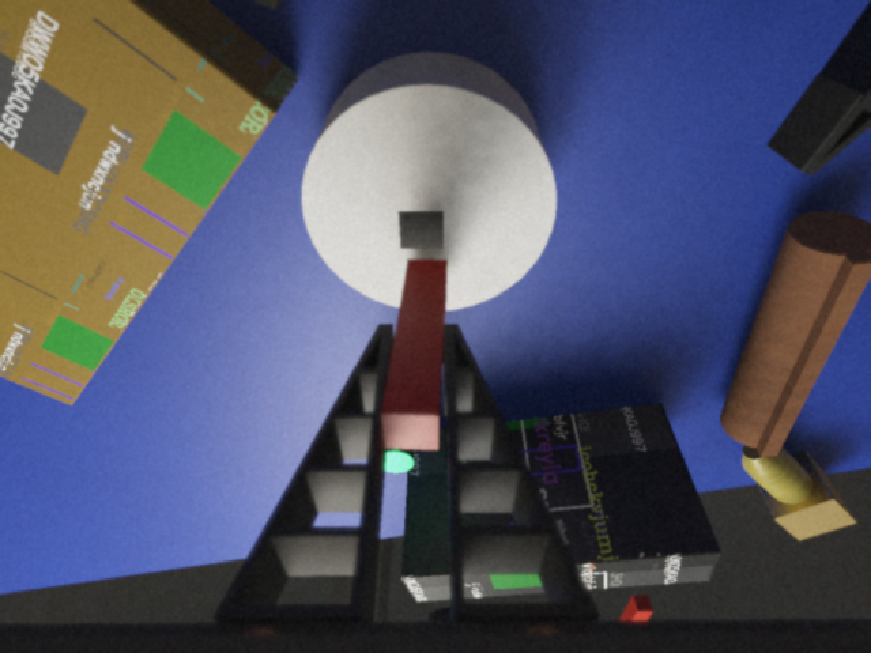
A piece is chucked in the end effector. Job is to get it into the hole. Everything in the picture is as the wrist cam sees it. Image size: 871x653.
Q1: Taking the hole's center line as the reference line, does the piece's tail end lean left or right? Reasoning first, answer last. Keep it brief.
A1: Tip at (427, 275)
50 mm back along its center line: (412, 419)
If it were straight, that would be at (422, 422)
The difference has a component of 9.8 px left
At about 4.89 px/mm, that's 9.8 / 4.89 = 2.0 mm
Its tail end leans asin(2.0 / 50) = 2° that way, so its tip points right
Answer: Left

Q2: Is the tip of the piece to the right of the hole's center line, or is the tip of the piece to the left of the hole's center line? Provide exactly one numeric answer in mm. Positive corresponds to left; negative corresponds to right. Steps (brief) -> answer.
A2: Tip at (427, 275), hole at (421, 230)
Gap along the axis ≈ 4.3 mm
Pushed straight in, it lands at (428, 266)
Its miss has a component of 8.5 px right
Scale that way ≈ 3.62 px/mm
Offset = 8.5 / 3.62 = 2.3 mm
Answer: -2.3

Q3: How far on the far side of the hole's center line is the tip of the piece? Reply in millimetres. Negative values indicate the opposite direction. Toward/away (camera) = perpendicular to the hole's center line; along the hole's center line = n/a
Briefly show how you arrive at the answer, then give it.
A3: Tip at (427, 275), hole at (421, 230)
Gap along the axis ≈ 4.3 mm
Pushed straight in, it lands at (428, 266)
Its miss has a component of 35.9 px to the far side
Scale that way ≈ 3.02 px/mm
Offset = 35.9 / 3.02 = 11.9 mm
Answer: +11.9

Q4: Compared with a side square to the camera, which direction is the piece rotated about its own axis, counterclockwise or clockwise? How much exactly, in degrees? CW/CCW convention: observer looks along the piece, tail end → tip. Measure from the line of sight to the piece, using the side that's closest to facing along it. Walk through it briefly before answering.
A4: Across its tip, its midline runs from (408, 275) to (447, 276)
Square to the camera, that would run from (408, 273) to (447, 277)
So it's rolled about 6° counterclockwise
Answer: 6° counterclockwise

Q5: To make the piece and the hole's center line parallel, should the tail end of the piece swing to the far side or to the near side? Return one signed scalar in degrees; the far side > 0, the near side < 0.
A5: +1
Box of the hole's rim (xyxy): [398, 210, 443, 248]
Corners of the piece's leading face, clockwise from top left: (407, 258), (447, 259), (447, 291), (408, 290)
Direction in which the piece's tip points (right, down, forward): [0.05, -0.65, 0.76]
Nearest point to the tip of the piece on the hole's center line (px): (420, 239)
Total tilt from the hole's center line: 3°
